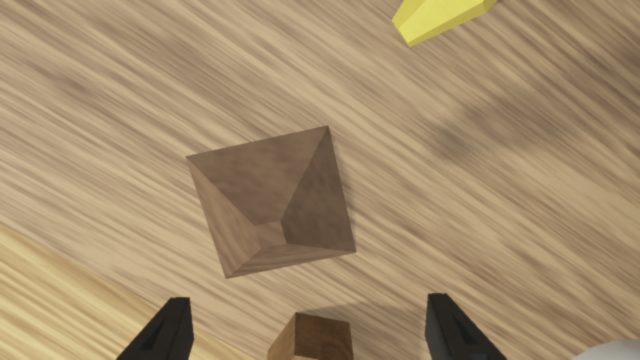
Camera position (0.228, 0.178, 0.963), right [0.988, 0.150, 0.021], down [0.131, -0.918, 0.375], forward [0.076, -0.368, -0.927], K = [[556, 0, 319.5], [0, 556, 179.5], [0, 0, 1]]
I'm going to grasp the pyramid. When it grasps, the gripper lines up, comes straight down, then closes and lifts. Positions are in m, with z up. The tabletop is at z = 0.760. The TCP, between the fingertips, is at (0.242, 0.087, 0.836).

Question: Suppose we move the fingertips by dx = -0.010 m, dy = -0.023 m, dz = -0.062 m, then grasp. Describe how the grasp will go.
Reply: It slips out as the fingers close.
